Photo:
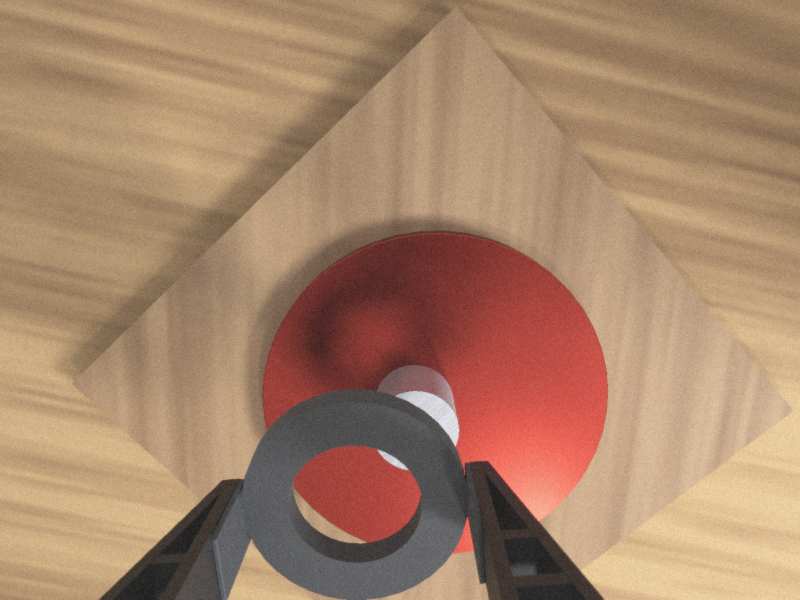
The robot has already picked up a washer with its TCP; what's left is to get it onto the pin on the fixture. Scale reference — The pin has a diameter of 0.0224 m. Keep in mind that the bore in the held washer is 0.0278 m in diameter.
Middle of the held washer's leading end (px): (357, 488)
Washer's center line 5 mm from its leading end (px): (355, 501)
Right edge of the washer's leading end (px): (464, 492)
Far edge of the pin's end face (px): (413, 470)
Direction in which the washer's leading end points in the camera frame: [0.00, -0.27, 0.96]
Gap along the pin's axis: 2.78 cm
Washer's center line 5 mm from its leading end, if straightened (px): (355, 501)
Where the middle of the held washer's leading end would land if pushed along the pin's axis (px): (364, 431)

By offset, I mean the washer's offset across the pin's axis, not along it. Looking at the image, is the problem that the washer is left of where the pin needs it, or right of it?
It's left of it.

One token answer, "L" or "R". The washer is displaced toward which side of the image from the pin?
L

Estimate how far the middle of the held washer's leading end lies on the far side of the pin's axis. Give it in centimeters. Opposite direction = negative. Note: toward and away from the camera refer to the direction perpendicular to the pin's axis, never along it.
0.06

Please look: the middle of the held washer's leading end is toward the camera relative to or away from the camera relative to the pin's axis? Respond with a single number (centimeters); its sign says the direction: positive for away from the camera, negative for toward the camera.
0.06

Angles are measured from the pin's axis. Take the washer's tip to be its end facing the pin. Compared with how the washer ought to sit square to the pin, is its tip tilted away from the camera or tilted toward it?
Toward it

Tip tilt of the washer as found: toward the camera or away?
As found, the tip is tilted 2° toward the camera.
